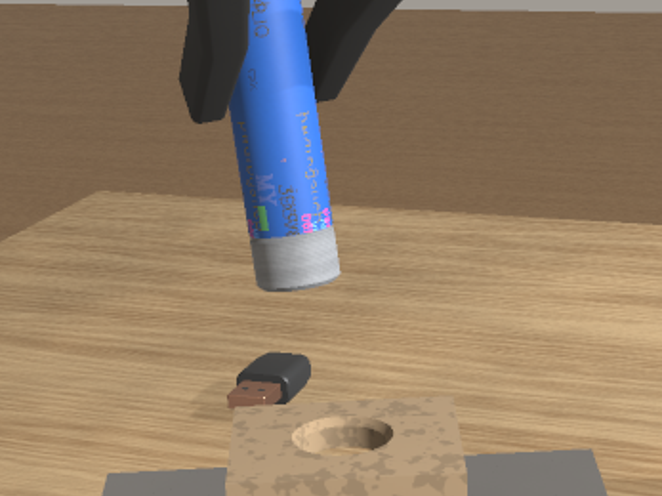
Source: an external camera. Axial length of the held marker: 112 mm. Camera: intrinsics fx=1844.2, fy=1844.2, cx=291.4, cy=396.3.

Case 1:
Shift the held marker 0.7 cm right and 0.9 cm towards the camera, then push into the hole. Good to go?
No. Swing the held marker's back end 5° right and 7° towards the camera, pivoting on its leading end. Then make that move, and push it straight in.
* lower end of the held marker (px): [299, 283]
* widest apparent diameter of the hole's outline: 86 px
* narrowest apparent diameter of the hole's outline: 33 px
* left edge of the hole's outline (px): [299, 437]
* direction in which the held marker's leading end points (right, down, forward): [0.15, 0.96, 0.24]
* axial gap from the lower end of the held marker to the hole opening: 3.0 cm
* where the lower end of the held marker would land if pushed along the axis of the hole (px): [307, 421]
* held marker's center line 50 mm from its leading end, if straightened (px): [283, 36]
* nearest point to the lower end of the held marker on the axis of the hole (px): [334, 294]
